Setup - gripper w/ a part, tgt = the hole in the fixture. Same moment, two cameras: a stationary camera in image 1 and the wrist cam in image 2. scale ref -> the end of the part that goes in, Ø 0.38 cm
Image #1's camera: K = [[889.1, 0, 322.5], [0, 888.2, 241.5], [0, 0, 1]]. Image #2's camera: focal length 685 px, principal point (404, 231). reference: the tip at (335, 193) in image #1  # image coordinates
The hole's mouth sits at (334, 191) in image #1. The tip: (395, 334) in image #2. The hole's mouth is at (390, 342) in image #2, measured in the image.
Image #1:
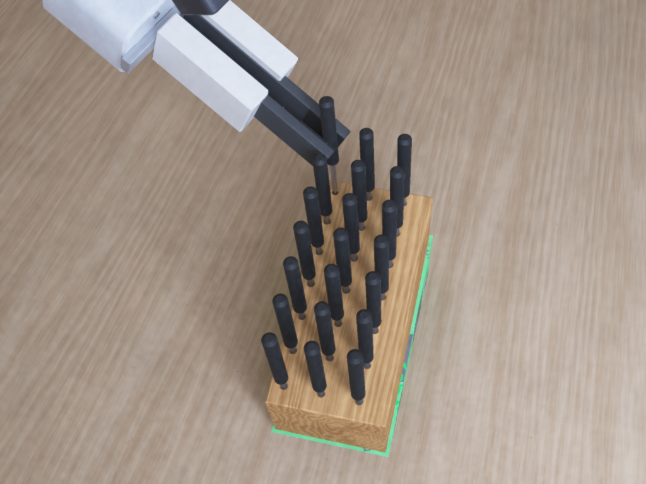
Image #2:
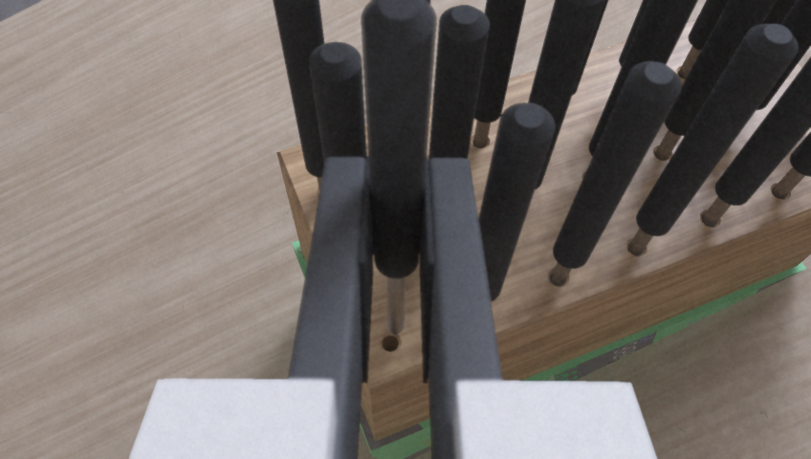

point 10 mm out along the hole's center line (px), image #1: (334, 183)
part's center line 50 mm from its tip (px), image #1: (331, 150)
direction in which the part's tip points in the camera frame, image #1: [0.06, 0.47, 0.88]
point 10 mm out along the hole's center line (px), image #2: (389, 327)
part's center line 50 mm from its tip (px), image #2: (396, 231)
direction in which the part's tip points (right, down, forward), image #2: [-0.01, 0.49, 0.87]
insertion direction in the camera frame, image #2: [-0.01, 0.49, 0.87]
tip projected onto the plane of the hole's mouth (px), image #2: (395, 336)
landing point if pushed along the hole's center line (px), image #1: (335, 194)
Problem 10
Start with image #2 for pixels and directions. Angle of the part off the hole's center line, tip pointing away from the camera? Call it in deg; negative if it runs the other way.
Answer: 0.0
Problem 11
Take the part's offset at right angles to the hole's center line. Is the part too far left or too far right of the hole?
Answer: right
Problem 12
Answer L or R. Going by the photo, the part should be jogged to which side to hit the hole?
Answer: L
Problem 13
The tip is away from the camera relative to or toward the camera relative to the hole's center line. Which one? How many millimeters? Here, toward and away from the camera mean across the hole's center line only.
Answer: away, 1.6 mm
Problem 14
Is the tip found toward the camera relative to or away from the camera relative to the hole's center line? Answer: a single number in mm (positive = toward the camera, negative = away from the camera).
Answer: -1.6
